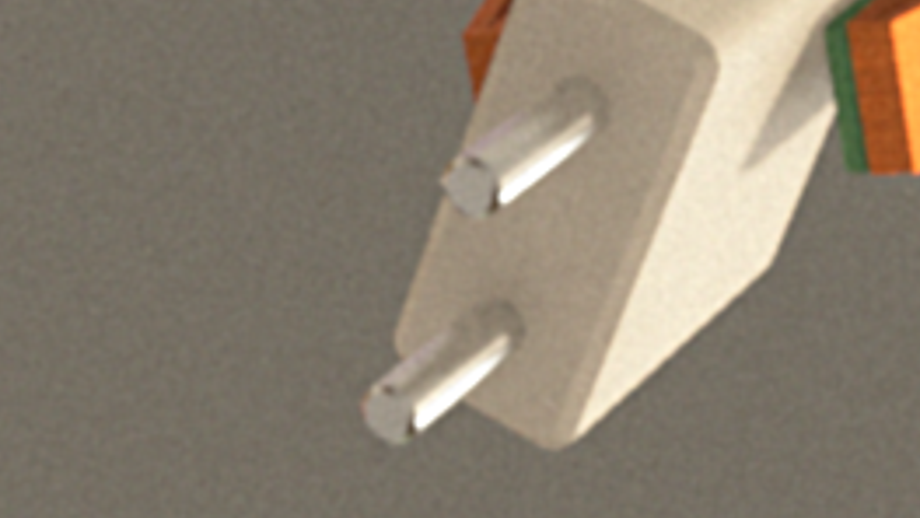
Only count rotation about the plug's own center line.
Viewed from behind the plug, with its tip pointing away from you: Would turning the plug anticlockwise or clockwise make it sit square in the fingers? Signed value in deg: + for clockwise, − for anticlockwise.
31
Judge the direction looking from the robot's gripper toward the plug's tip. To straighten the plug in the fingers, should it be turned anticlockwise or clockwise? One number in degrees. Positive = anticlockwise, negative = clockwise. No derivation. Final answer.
-31
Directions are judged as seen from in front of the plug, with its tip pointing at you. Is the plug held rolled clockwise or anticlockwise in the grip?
Clockwise
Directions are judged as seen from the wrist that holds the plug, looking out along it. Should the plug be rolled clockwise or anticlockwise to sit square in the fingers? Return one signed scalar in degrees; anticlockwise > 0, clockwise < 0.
-31
